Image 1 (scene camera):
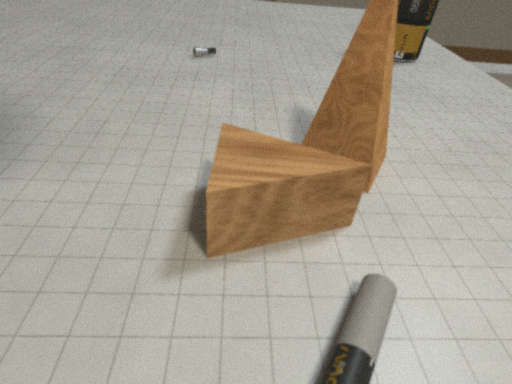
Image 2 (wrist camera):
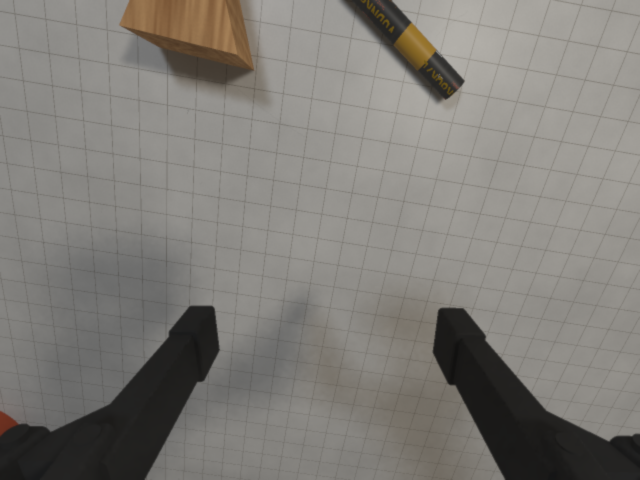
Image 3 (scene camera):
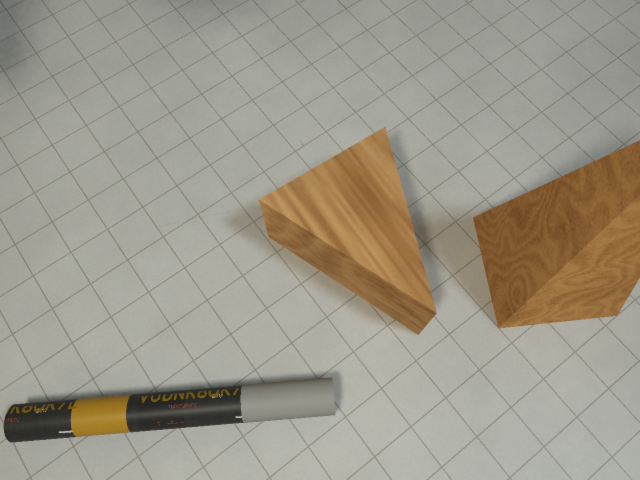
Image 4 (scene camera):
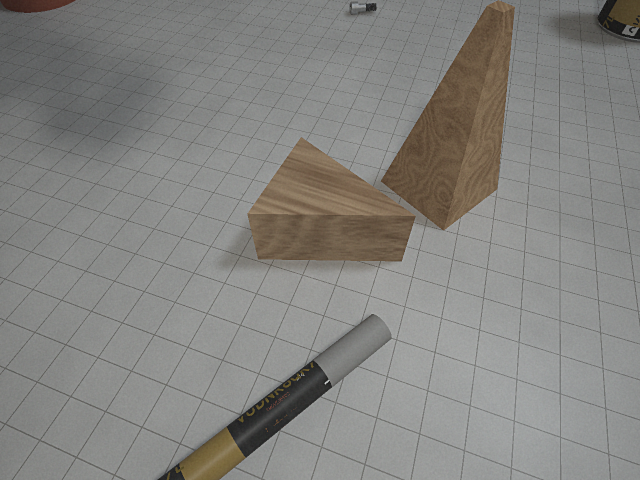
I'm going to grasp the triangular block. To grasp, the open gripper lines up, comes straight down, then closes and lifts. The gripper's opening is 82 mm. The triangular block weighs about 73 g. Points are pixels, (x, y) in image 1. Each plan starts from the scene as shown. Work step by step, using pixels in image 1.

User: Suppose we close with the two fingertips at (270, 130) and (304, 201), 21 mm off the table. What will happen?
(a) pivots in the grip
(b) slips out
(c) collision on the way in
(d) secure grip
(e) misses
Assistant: Way in: a finger hits the triangular block at (294, 169).
Answer: c

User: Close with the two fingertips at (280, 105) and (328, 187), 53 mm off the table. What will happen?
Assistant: Way in: clear.
Between the pads: nothing. They close 9 mm short of it.
Answer: The fingers miss it, and close on air.

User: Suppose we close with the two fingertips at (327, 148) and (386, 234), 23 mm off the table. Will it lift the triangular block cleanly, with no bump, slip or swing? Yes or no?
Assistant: Way in: a finger hits the pyramid at (352, 74).
Answer: No
